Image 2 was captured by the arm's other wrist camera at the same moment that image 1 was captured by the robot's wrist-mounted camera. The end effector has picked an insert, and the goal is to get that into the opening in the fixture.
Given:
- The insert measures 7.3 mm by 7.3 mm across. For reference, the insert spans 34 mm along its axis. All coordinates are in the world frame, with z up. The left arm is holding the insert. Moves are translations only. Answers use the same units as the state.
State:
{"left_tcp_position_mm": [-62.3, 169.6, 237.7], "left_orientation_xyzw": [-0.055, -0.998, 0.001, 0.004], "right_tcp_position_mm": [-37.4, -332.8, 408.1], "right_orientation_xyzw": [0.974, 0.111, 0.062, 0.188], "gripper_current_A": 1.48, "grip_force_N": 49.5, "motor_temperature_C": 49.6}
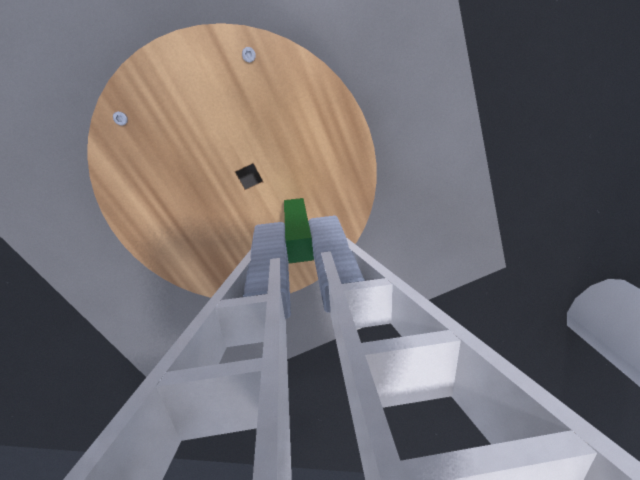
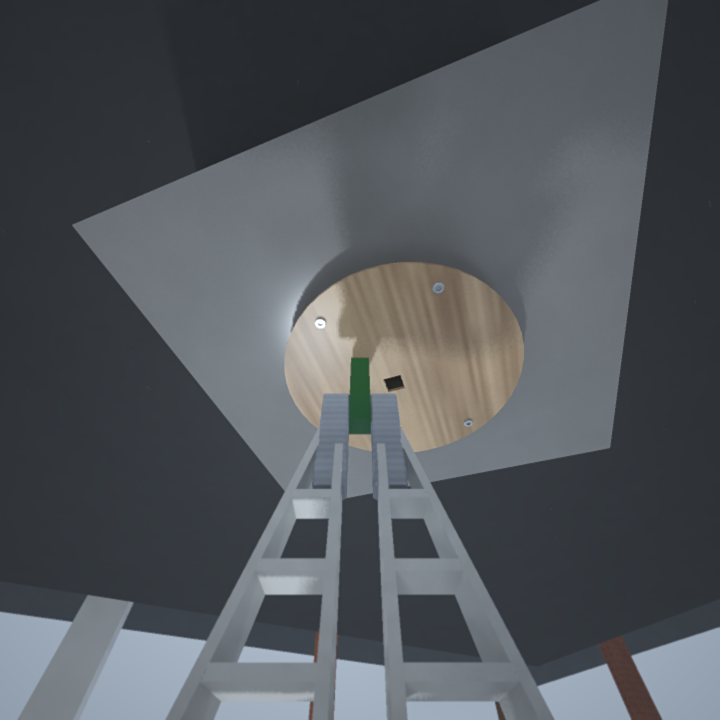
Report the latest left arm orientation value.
[-0.055, -0.998, 0.001, 0.004]
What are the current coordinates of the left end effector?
[-62.3, 169.6, 237.7]
